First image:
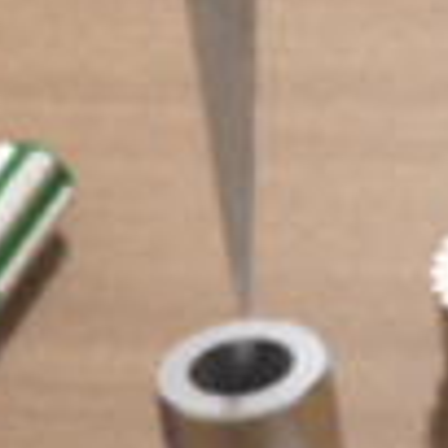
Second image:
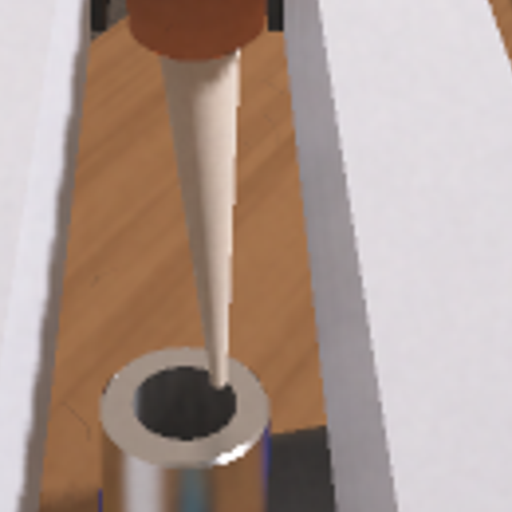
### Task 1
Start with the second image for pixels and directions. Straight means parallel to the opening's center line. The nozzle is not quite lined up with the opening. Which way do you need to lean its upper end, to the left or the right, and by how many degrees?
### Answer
To the right, 3.0°

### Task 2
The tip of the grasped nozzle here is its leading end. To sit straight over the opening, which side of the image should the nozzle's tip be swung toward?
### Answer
Left

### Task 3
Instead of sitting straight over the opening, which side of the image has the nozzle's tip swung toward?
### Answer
Right

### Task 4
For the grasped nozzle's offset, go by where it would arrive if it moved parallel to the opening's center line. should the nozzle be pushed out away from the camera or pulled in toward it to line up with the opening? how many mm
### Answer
pushed out away from the camera, 1.5 mm

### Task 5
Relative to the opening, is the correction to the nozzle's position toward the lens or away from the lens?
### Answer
Away from the lens

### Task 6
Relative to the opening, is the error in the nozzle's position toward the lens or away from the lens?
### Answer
Toward the lens

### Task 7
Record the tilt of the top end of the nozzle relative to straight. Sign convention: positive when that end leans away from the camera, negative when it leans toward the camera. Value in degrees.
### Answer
-3.8°

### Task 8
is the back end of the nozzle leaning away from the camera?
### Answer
no

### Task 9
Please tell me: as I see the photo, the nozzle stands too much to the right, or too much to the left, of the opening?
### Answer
Too much to the right

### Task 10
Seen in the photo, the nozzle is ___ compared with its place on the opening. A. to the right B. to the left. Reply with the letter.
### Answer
A
